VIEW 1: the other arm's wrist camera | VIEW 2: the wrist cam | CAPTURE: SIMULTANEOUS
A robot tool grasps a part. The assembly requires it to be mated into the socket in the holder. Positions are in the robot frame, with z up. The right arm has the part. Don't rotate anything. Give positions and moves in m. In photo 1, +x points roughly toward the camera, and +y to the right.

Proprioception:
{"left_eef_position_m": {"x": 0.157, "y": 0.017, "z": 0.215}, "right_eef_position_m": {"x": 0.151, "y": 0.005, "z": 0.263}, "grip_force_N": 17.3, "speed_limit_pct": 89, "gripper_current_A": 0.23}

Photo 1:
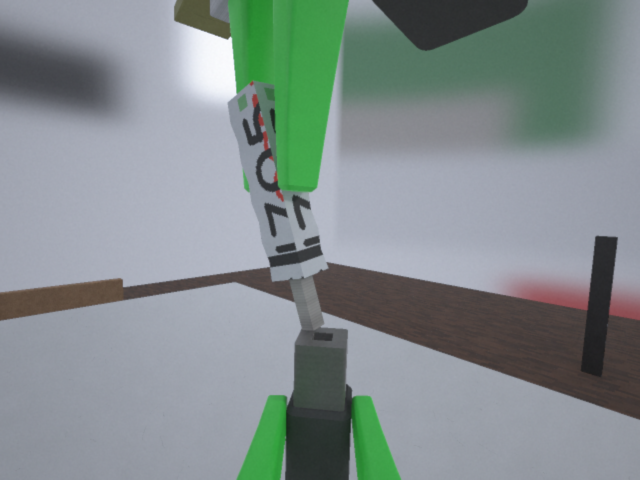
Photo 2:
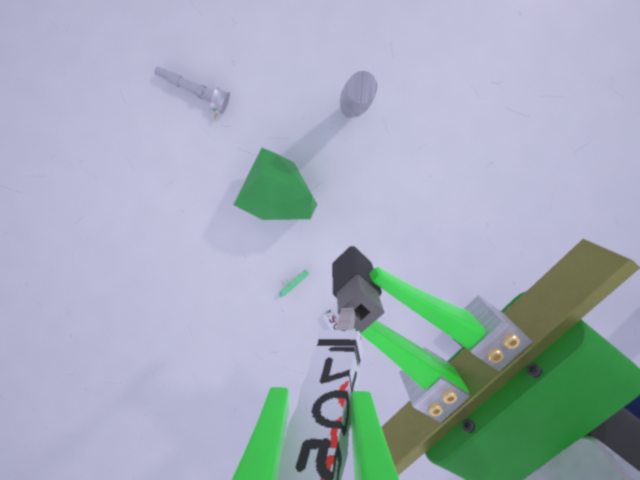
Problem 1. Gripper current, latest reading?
0.23 A

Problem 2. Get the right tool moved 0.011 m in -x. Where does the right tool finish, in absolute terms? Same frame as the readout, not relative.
{"x": 0.140, "y": 0.005, "z": 0.263}

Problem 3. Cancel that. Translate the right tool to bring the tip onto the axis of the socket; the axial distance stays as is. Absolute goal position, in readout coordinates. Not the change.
{"x": 0.154, "y": 0.008, "z": 0.263}
